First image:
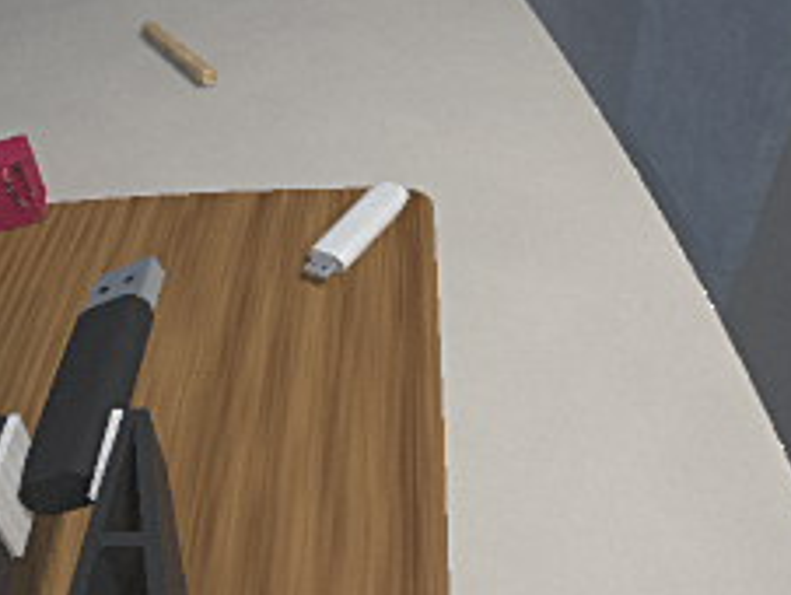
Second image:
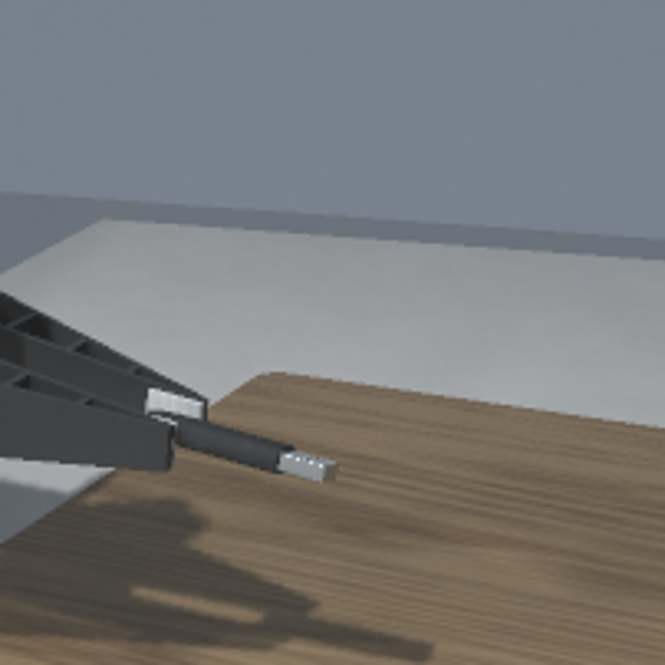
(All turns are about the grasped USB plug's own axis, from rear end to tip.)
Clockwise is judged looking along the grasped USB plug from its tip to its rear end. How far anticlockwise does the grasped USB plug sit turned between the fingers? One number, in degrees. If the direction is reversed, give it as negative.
-19
